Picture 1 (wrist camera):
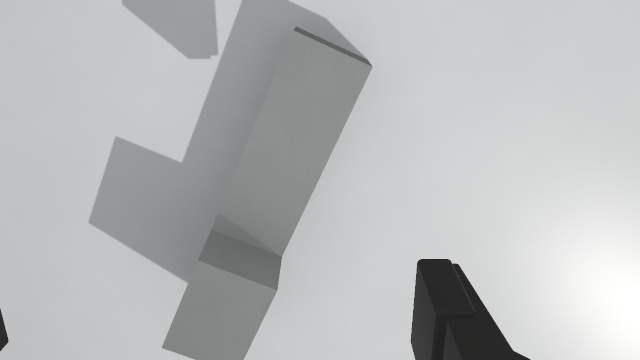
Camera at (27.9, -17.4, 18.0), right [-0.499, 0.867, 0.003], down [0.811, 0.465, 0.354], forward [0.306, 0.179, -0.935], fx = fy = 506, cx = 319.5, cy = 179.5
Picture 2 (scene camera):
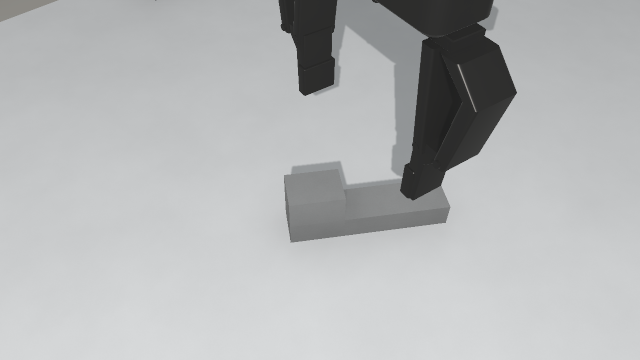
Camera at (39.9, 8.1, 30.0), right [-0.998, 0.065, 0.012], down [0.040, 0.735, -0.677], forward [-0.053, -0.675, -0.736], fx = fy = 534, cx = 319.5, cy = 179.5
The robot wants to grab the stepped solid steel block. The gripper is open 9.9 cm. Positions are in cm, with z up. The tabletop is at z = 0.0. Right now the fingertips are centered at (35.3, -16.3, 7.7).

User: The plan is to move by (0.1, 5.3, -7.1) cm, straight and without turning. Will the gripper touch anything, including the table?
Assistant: Yes.

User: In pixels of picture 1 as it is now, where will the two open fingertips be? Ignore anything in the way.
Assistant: (238, 254) and (492, 254)

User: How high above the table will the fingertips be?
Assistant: 0.5 cm
